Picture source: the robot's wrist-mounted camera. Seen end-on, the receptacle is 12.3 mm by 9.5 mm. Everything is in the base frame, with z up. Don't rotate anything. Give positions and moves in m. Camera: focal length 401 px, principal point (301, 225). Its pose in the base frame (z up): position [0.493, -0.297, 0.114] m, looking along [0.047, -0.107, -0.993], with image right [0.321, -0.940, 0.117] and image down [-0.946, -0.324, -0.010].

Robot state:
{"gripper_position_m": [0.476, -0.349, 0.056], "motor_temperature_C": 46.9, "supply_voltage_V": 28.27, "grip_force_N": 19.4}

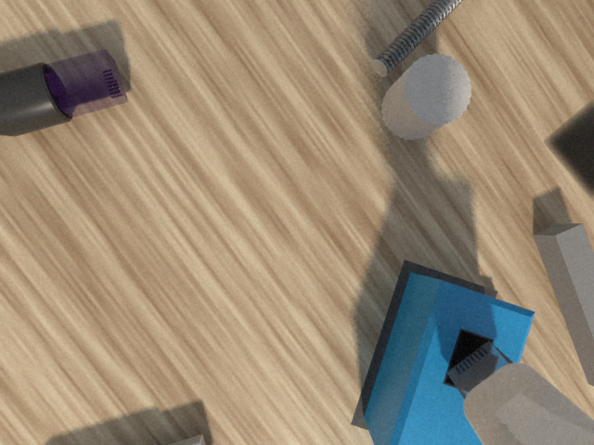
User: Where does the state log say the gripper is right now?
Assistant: [0.476, -0.349, 0.056]
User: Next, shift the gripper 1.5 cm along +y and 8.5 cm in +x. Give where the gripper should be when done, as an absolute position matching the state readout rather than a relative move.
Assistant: [0.561, -0.334, 0.056]
